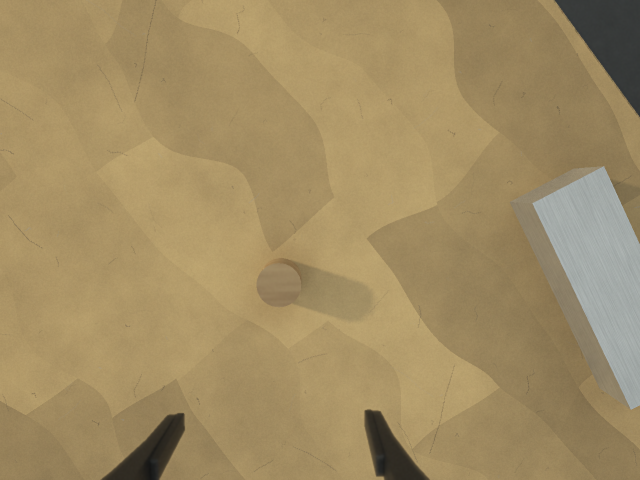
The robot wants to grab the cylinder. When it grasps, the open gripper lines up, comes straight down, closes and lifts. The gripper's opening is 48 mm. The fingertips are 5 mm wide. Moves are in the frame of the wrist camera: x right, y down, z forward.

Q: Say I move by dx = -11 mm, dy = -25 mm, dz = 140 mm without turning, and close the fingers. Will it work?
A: Yes.
